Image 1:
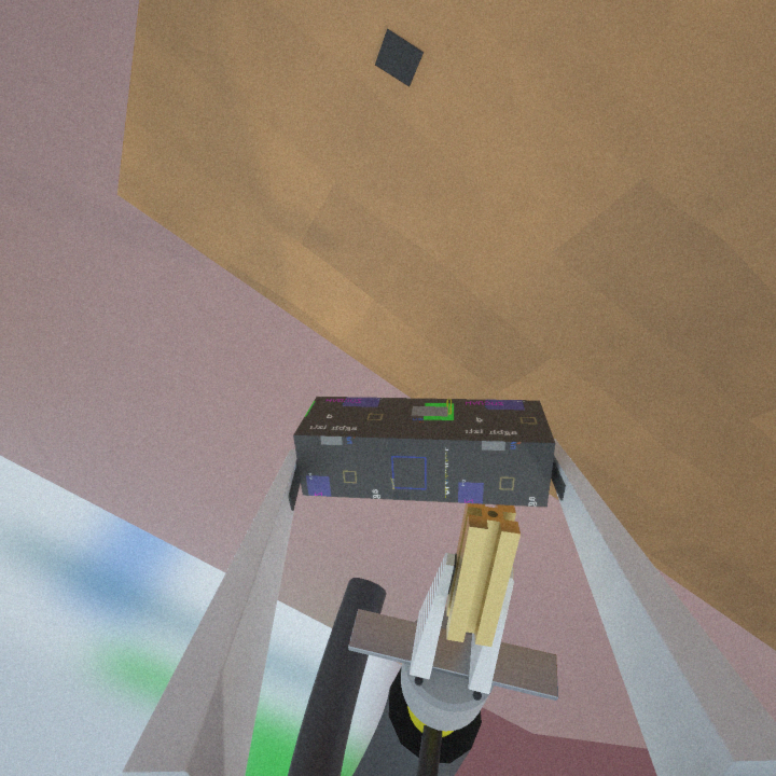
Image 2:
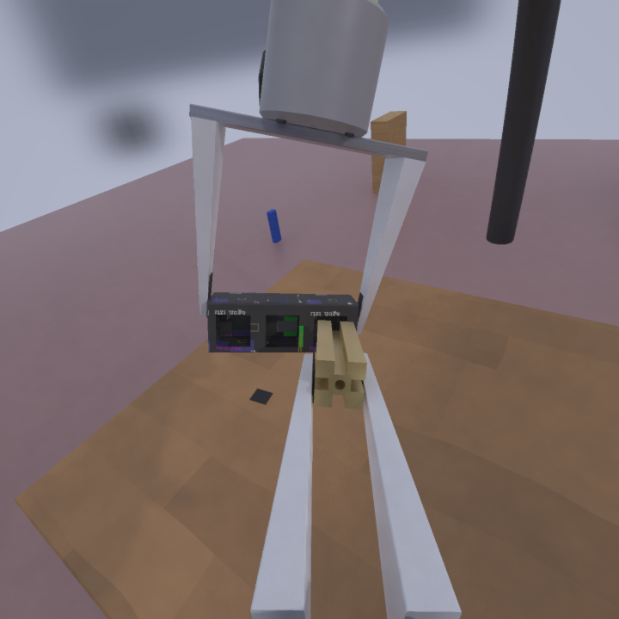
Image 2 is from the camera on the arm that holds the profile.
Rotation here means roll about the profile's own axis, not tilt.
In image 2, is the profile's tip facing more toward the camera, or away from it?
away

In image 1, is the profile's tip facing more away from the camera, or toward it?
toward

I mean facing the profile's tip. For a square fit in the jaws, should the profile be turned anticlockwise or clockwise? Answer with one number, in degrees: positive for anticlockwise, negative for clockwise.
-5

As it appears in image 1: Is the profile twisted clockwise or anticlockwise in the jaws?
anticlockwise
